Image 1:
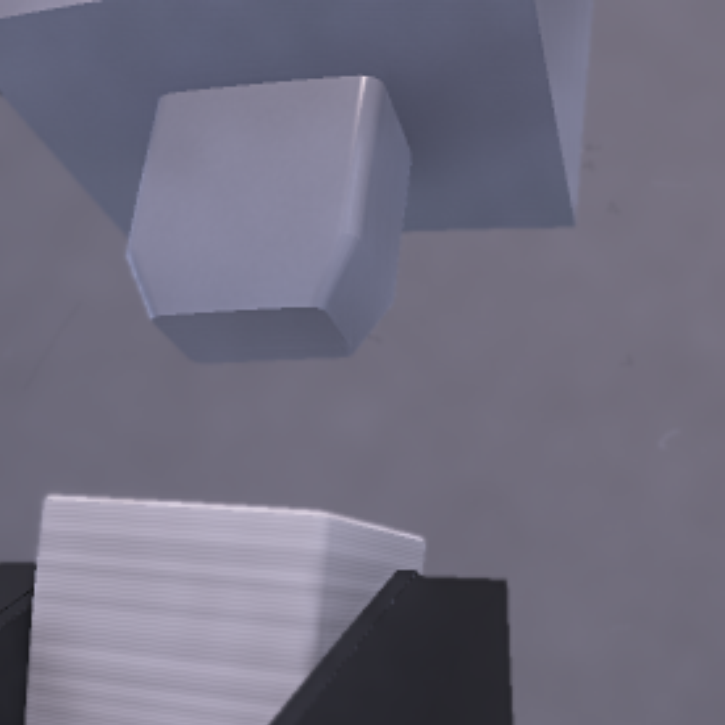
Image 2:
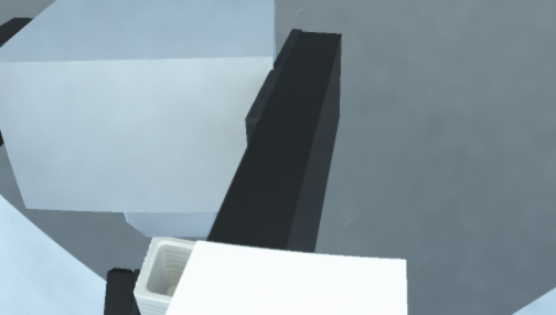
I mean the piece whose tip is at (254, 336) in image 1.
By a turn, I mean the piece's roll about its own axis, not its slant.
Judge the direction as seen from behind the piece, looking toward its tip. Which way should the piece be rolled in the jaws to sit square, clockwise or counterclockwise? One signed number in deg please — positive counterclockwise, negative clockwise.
-12
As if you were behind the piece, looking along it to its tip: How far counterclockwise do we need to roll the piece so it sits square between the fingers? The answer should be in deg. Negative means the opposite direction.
-12
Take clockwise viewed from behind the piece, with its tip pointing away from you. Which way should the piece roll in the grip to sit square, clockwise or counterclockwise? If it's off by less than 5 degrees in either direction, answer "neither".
Clockwise
